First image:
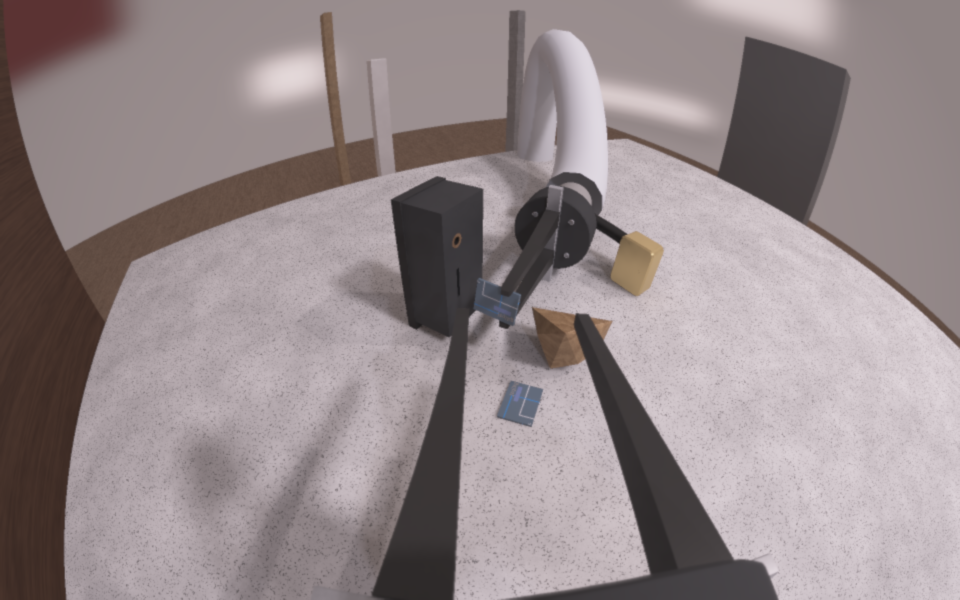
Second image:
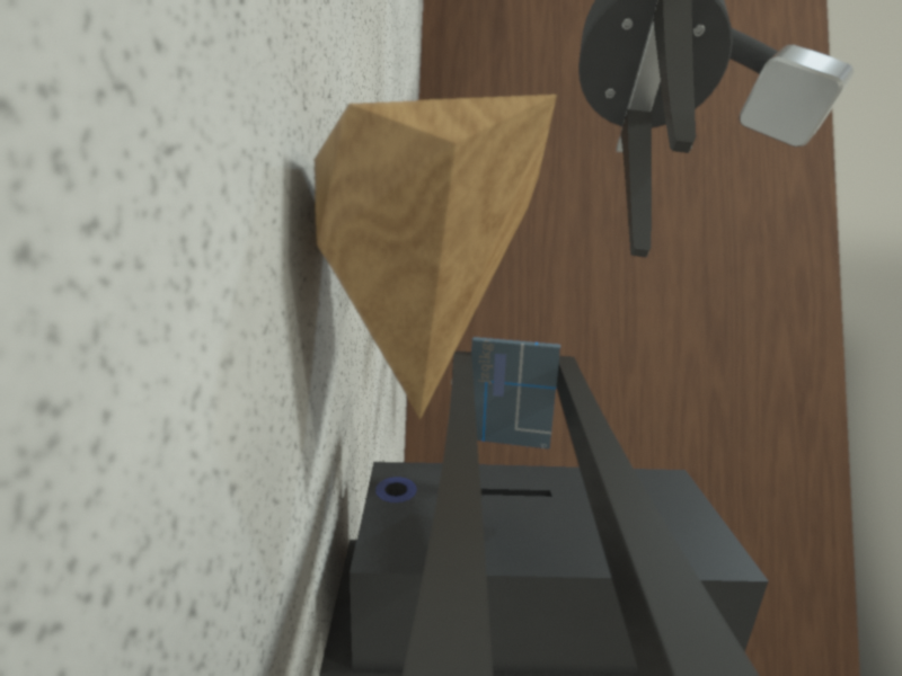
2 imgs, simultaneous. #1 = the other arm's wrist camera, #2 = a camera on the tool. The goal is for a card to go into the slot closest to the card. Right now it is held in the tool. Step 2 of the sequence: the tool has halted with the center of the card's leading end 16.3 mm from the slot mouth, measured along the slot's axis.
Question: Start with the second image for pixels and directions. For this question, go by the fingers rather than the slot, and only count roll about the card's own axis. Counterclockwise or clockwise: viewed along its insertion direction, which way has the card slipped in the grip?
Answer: It has slipped clockwise in the grip.
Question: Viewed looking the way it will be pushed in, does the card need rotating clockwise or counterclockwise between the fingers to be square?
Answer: counterclockwise
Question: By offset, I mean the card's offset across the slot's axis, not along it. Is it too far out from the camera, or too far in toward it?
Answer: Too far out from the camera, 1.4 mm.
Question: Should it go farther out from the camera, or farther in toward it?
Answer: Farther in toward the camera, 1.4 mm.
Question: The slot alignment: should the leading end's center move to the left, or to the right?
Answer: right
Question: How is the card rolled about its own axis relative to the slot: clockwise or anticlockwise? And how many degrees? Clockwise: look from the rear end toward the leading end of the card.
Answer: 12 degrees clockwise
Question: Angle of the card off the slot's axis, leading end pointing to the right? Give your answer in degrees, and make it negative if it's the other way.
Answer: 1
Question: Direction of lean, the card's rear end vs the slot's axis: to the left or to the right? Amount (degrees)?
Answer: 1 degree left
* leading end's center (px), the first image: [476, 293]
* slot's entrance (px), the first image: [458, 282]
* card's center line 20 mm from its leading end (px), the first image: [501, 304]
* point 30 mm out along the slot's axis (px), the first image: [494, 297]
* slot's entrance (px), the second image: [510, 492]
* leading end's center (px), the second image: [508, 442]
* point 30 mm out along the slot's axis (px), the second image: [519, 404]
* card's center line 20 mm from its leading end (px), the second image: [512, 381]
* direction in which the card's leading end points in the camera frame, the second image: [-0.02, 0.94, 0.35]
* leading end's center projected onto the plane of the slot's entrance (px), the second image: [504, 488]
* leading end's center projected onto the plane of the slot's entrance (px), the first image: [457, 286]
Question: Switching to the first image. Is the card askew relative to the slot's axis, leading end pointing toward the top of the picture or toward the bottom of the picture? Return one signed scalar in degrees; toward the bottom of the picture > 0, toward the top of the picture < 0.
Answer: -1
